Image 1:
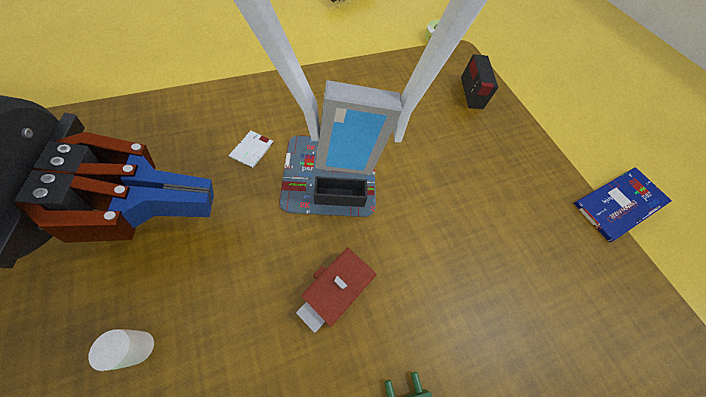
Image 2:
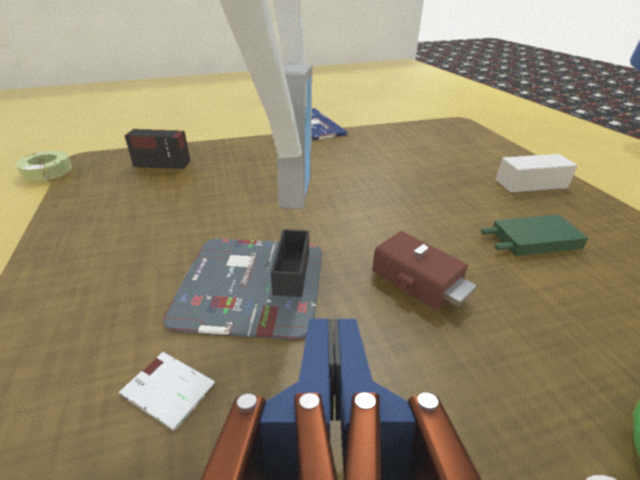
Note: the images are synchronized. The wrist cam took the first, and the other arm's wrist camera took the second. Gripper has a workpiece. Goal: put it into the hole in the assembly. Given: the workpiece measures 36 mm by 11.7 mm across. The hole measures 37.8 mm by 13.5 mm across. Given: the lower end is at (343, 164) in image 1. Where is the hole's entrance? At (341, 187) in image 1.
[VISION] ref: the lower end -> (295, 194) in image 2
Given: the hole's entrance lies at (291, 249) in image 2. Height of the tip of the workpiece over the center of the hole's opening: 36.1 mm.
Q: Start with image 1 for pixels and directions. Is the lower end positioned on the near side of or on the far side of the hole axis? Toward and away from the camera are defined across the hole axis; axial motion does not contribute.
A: Near side

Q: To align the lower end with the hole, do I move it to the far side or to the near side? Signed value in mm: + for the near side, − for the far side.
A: -3.4

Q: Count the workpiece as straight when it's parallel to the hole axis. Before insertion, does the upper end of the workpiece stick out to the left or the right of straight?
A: right

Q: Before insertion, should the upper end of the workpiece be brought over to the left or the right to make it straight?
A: left
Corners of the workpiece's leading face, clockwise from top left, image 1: (317, 155), (369, 161), (369, 174), (316, 168)
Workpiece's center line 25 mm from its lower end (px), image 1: (350, 140)
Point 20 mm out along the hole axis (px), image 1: (342, 173)
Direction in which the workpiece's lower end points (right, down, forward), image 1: [-0.19, 0.44, 0.88]
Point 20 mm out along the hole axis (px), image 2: (290, 220)
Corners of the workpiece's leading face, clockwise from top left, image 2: (291, 181), (308, 182), (301, 209), (280, 208)
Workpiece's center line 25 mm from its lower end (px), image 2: (295, 146)
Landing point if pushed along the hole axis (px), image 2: (297, 250)
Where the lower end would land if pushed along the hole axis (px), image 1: (340, 190)
